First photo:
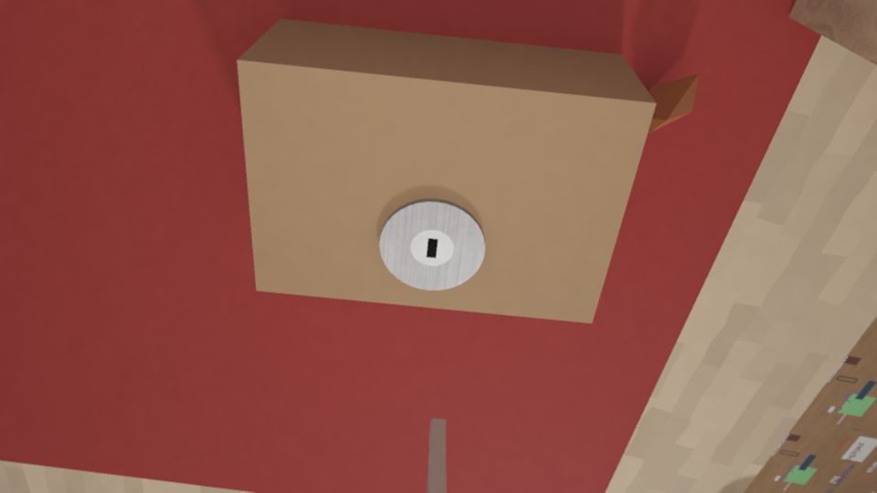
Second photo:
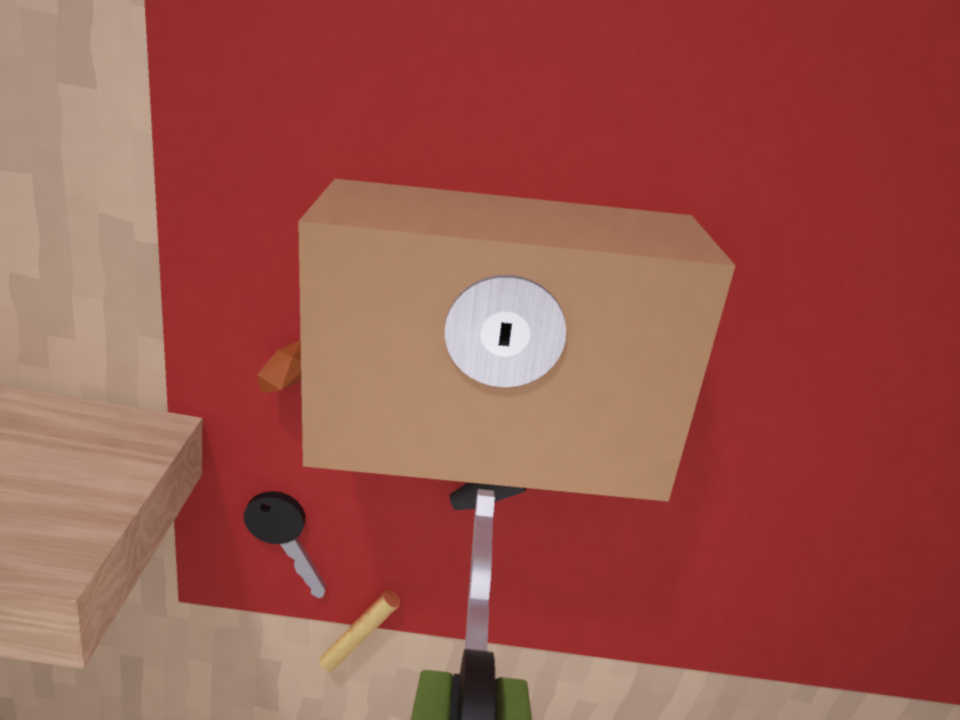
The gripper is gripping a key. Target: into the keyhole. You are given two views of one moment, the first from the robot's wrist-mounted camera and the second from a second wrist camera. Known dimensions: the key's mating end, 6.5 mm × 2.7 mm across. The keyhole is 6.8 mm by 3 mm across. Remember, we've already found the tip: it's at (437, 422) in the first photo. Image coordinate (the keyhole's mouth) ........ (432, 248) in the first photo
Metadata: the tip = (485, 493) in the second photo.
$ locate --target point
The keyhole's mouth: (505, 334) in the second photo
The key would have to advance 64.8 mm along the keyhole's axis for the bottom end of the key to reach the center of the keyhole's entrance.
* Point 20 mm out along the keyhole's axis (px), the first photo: (428, 289)
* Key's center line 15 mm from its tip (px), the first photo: (436, 475)
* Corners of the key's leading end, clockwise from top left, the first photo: (431, 418), (444, 419), (443, 427), (430, 426)
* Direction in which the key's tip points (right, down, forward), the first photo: [0.01, -0.38, 0.92]
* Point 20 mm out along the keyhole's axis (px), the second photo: (506, 372)
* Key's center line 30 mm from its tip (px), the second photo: (475, 659)
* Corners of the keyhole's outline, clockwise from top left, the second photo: (500, 321), (512, 323), (509, 346), (497, 345)
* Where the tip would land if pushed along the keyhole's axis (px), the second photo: (488, 332)
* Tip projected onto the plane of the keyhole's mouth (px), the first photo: (446, 250)
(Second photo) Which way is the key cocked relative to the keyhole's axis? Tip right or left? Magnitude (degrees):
Right, 2°
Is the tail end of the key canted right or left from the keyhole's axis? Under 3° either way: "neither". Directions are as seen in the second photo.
neither
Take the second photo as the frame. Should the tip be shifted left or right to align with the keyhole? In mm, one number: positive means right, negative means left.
4.2
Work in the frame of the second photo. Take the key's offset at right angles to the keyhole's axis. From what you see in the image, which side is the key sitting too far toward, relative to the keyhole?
The left
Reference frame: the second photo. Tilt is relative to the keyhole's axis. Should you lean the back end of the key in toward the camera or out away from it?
toward
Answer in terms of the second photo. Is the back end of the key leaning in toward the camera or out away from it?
away
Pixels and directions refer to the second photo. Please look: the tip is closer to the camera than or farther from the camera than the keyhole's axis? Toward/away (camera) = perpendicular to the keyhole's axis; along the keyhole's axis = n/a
Closer
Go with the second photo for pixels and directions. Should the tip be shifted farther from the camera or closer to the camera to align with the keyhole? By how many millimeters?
Farther, 0.6 mm
